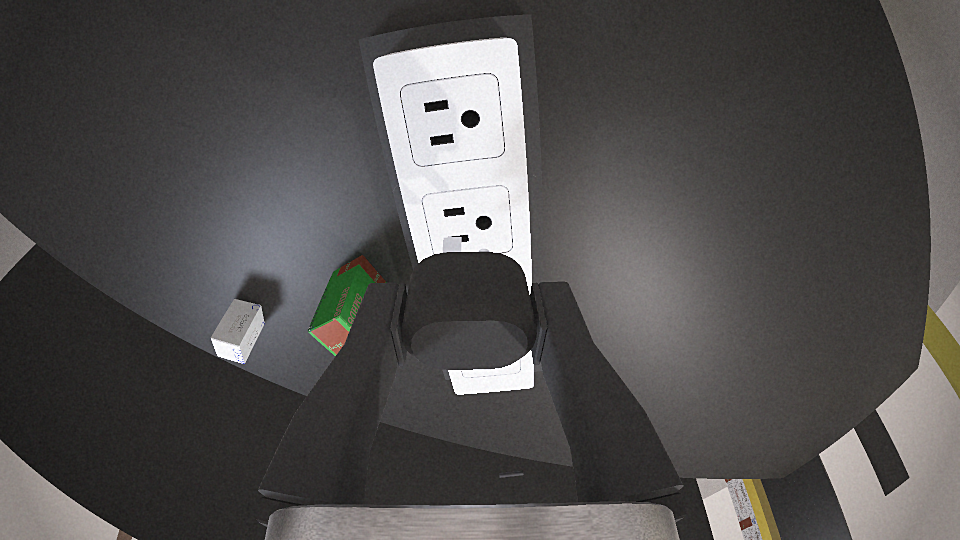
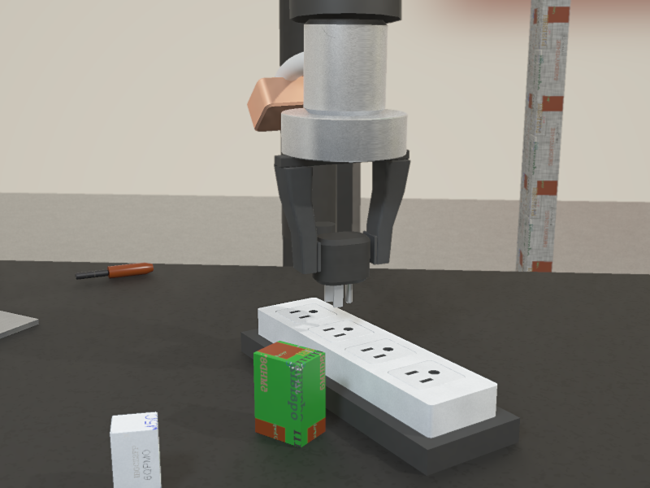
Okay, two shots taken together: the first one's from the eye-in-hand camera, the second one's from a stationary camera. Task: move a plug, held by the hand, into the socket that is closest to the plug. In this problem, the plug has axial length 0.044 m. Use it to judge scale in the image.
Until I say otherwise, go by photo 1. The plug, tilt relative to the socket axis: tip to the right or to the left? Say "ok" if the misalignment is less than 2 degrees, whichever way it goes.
ok

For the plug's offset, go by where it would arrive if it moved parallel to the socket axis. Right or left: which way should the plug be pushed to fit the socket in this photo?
It should be pushed to the right.

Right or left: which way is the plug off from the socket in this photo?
It's off to the left.

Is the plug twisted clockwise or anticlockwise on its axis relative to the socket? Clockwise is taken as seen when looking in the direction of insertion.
clockwise

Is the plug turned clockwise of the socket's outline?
Yes.
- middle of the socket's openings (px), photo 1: [469, 224]
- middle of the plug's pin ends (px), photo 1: [467, 253]
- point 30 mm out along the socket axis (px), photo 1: [469, 269]
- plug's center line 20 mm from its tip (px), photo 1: [468, 289]
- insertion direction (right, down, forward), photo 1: [-0.02, -0.61, 0.79]
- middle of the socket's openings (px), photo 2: [340, 330]
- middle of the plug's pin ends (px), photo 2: [340, 303]
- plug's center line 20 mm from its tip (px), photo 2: [341, 273]
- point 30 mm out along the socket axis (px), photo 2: [340, 286]
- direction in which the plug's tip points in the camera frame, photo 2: [-0.01, 0.97, 0.23]
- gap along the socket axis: 19.0 mm
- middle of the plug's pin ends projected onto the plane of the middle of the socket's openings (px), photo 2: [340, 331]
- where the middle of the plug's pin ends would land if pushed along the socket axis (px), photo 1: [467, 226]
